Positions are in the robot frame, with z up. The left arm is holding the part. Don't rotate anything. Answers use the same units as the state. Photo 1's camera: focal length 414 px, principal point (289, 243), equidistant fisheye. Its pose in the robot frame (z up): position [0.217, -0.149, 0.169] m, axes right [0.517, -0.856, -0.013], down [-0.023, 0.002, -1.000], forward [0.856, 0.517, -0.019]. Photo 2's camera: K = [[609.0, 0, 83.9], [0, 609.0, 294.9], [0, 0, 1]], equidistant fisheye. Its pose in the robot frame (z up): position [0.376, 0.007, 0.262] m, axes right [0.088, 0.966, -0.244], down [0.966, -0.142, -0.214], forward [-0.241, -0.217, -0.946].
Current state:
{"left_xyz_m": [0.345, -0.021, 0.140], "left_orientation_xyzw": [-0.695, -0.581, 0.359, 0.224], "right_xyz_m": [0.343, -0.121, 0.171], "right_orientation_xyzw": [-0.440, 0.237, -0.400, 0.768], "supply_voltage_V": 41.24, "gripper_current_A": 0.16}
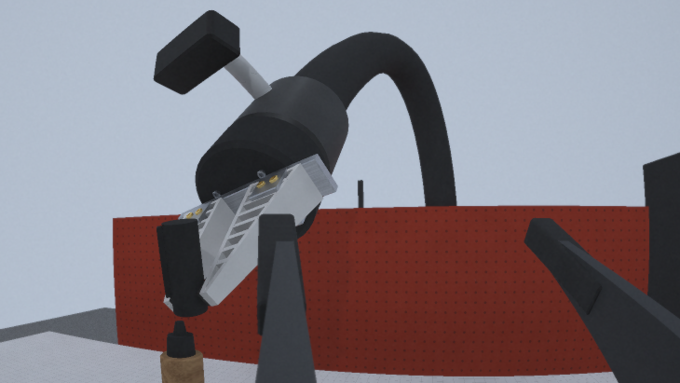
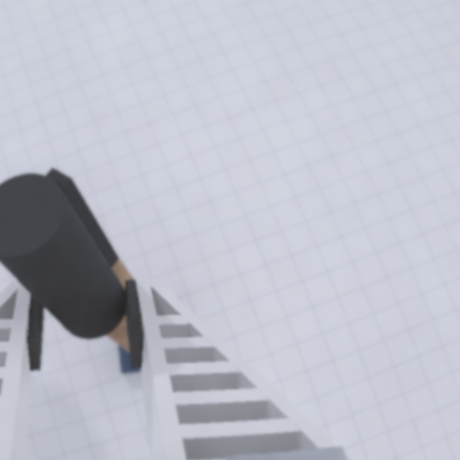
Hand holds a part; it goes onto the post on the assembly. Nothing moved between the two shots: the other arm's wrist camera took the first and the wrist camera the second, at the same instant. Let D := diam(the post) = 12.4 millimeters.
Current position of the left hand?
[0.345, -0.021, 0.140]

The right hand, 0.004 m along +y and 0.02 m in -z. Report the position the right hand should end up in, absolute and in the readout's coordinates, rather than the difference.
[0.343, -0.117, 0.151]

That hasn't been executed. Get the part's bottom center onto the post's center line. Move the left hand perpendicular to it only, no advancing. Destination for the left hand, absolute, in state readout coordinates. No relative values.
[0.334, -0.025, 0.140]

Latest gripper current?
0.16 A
